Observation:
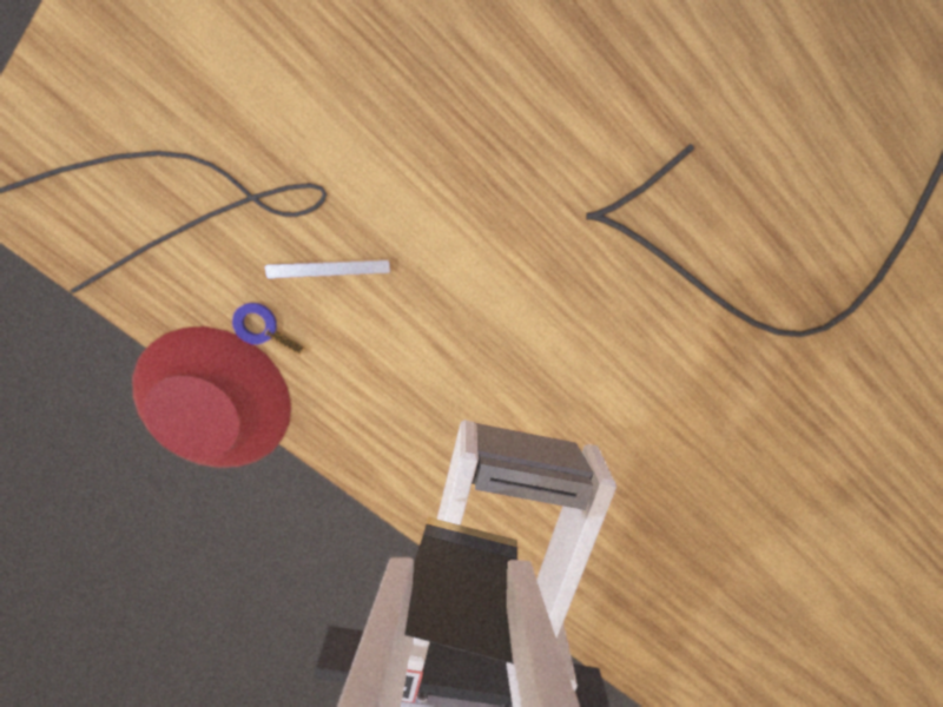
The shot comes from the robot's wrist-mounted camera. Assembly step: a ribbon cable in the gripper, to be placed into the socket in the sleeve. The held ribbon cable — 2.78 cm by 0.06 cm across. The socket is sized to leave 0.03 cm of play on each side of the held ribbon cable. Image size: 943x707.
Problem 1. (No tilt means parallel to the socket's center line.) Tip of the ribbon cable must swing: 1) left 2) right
1
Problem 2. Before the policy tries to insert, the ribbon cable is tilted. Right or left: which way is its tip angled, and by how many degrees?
Right, 5 degrees
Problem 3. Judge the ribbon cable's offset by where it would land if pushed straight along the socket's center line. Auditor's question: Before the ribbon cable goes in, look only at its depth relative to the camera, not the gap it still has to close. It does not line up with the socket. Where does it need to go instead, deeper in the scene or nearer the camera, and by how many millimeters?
Nearer the camera, 5.3 mm
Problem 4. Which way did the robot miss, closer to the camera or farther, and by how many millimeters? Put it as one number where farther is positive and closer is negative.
+5.3 mm
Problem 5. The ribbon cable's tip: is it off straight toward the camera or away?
Away, by 5°.
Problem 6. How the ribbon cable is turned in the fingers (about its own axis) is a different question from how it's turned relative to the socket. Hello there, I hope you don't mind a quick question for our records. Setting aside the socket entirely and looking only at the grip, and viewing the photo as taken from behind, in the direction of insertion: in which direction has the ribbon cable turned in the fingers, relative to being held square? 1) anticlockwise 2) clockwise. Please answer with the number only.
2
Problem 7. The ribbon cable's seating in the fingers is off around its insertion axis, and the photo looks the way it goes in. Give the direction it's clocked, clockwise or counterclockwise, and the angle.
clockwise, 12°
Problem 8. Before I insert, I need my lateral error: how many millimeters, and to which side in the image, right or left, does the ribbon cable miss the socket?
21.0 mm, left
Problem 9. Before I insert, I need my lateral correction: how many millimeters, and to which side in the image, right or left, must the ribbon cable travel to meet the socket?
21.0 mm, right
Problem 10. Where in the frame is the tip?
[472, 528]
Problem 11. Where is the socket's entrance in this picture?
[534, 487]
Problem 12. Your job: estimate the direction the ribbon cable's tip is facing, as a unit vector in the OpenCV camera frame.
[0.07, -0.18, 0.98]
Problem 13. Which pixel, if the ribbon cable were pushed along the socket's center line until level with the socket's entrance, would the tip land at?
[471, 513]
